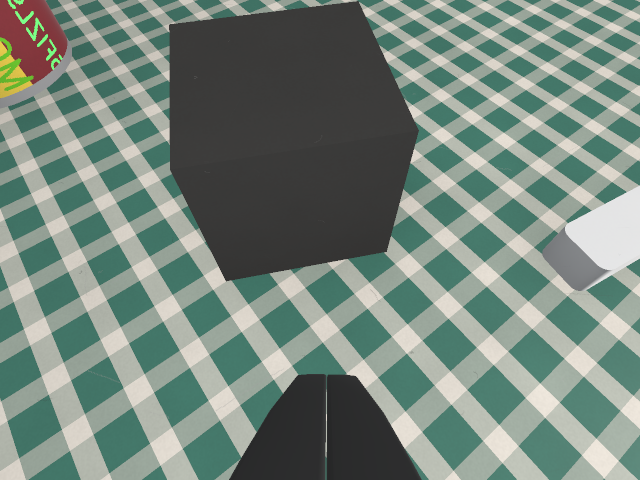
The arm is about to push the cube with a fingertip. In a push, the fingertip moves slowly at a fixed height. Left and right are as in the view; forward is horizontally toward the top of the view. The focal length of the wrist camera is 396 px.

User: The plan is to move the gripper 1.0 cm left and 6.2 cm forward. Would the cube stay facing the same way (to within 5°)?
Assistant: Yes.

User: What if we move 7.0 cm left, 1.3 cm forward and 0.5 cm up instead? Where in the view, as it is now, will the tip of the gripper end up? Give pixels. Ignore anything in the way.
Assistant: (31, 323)

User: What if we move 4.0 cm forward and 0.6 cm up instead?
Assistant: (324, 223)
